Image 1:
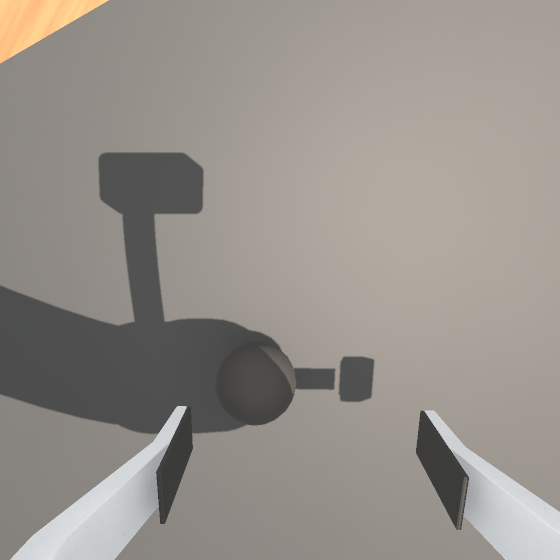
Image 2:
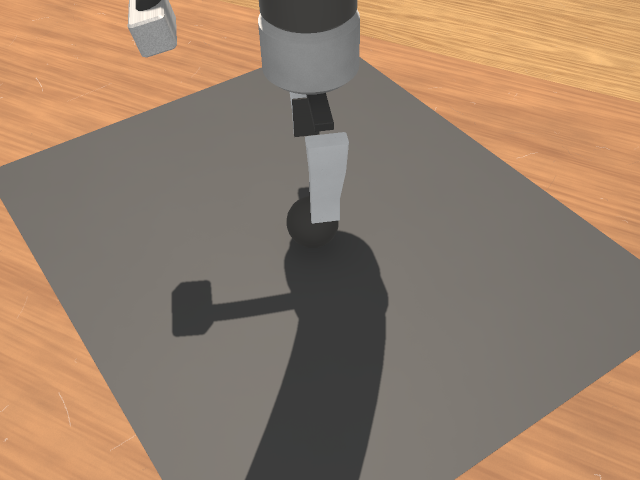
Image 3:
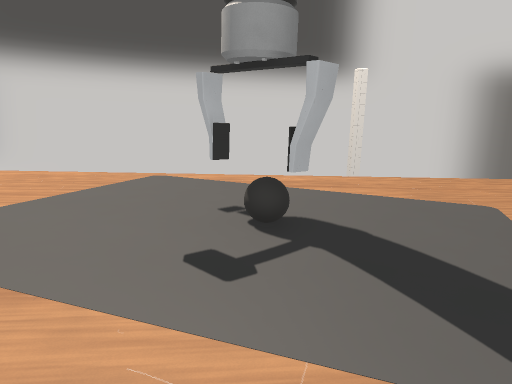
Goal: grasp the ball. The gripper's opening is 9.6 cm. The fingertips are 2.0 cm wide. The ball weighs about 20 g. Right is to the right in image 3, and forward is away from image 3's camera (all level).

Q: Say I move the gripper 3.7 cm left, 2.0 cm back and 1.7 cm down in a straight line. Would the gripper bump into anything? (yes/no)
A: no
